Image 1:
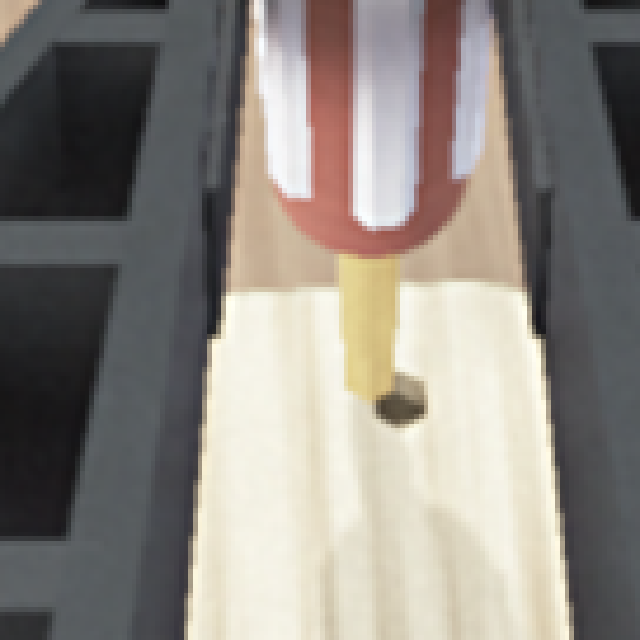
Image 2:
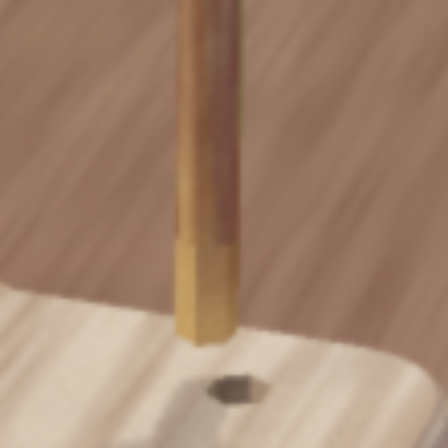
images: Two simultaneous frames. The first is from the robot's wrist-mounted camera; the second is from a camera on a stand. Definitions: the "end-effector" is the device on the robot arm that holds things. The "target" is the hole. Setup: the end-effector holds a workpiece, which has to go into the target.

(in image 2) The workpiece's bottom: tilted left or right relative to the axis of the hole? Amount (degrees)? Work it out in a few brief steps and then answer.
Bottom at (207, 335)
30 mm back along its center line: (209, 27)
If it were straight, that would be at (201, 35)
The difference has a component of 8.8 px right
At about 11.51 px/mm, that's 8.8 / 11.51 = 0.8 mm
Its tail end leans asin(0.8 / 30) = 2° that way, so its bottom points left
Final answer: 2° left
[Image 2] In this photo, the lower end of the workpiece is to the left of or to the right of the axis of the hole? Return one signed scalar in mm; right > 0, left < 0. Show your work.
Bottom at (207, 335), hole at (238, 389)
Gap along the axis ≈ 4.6 mm
Pushed straight in, it lands at (208, 379)
Its miss has a component of 30.4 px left
Scale that way ≈ 11.11 px/mm
Offset = 30.4 / 11.11 = 2.7 mm
Final answer: -2.7
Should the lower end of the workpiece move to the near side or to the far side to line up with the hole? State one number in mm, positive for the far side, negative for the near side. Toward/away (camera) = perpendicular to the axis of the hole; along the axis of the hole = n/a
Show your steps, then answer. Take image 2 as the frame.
Image 2: bottom at (207, 335), hole at (238, 389)
Image 1: bottom at (368, 376), hole at (400, 399)
Let g be the gap along the axis, d the offset away from image 2's camera, and s the offset to the right in image 2
s ≈ -2.7 mm
In image 2 it looks 4.9 mm out along the axis: 0.87 g + 0.5 d = 4.9
In image 1 it looks 2.0 mm out along the axis: 0.33 g + 0.84 d + 0.43 s = 2.0
Solving: g = 4.5 mm, d = 2.0 mm
Final answer: -2.0
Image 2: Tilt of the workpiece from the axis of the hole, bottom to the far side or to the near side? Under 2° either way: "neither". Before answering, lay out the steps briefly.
Bottom at (207, 335)
30 mm back along its center line: (209, 27)
If it were straight, that would be at (201, 35)
The difference has a component of 8.2 px to the far side
At about 4.82 px/mm, that's 8.2 / 4.82 = 1.7 mm
Its tail end leans asin(1.7 / 30) = 3° that way, so its bottom points to the near side
Final answer: Near side
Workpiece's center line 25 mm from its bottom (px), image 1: (369, 256)
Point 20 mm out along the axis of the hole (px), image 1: (404, 322)
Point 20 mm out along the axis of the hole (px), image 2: (235, 193)
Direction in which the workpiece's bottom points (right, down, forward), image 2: [0.00, 0.93, 0.37]
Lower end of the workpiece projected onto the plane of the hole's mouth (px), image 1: (368, 393)
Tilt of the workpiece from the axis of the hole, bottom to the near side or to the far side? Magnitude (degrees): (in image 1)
4° to the near side
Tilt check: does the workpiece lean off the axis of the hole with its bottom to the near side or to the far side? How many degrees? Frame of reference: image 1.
4° to the near side
